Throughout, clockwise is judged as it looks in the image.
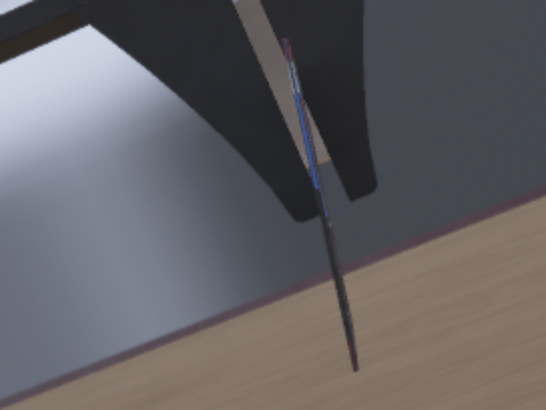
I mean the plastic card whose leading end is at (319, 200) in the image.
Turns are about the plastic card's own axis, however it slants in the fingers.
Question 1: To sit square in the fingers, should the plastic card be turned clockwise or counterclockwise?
counterclockwise
